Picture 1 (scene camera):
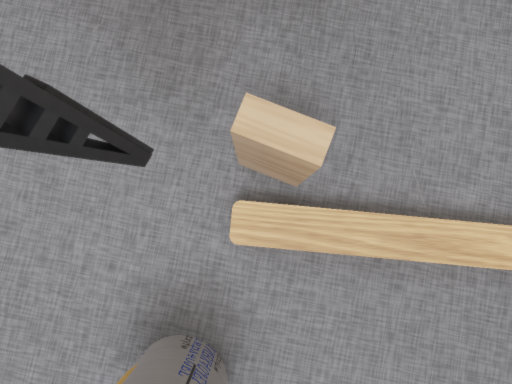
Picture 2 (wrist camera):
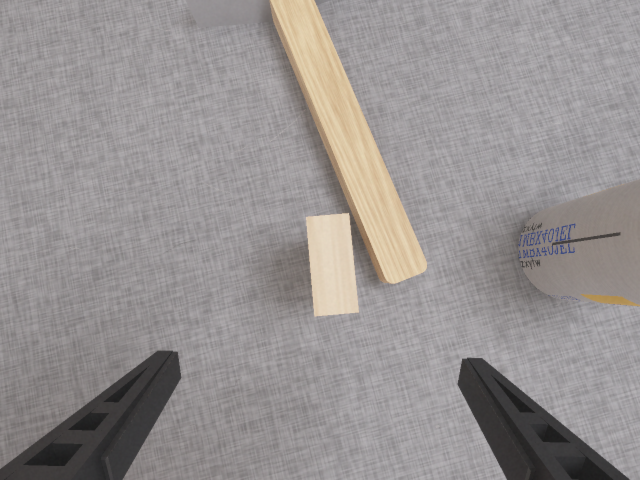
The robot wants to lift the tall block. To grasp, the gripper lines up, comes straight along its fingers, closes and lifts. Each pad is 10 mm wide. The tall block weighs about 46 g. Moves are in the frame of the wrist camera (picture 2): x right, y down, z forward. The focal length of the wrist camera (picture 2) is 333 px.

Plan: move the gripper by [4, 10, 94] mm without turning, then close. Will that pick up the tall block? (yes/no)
no

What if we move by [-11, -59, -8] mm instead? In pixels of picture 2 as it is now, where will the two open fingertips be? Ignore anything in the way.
[132, 169] and [434, 175]

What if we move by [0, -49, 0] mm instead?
[180, 206] and [459, 212]

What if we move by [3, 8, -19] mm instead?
[162, 421] and [502, 430]

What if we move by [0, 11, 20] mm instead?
[203, 374] and [436, 379]

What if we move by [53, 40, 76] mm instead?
[337, 386] and [498, 390]

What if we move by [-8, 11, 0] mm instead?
[155, 399] and [434, 406]

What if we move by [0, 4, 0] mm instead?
[180, 376] and [459, 383]
